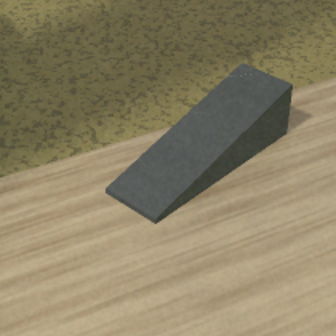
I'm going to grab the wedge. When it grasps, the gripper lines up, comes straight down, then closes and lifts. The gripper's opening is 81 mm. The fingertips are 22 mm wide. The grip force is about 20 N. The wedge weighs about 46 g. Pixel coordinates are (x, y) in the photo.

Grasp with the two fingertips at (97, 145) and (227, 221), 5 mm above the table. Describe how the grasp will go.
It's held firmly, and lifts cleanly.
